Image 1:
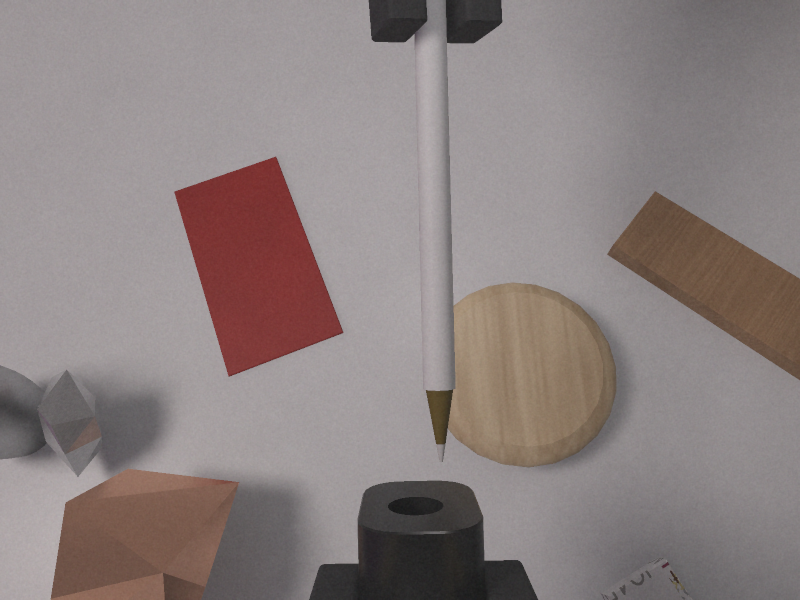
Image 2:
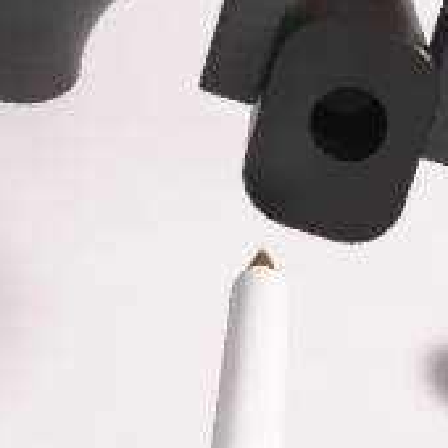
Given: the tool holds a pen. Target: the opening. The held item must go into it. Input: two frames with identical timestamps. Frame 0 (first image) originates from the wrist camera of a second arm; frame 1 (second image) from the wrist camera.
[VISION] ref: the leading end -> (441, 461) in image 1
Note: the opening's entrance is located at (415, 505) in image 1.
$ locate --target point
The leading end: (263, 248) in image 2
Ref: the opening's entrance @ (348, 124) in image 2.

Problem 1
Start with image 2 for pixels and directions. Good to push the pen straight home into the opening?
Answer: Not yet. Shift the pen 12 mm right and 18 mm towards the camera. Then slide it straight in.
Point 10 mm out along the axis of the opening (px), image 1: (414, 456)
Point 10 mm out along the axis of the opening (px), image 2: (350, 144)
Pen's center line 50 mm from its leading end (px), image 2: (250, 403)
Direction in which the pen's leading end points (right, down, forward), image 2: [0.10, -0.13, 0.99]
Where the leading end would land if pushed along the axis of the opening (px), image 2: (263, 240)
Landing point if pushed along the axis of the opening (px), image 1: (441, 476)
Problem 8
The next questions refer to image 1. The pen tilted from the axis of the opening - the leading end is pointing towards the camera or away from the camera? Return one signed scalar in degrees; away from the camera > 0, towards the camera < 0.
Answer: 0
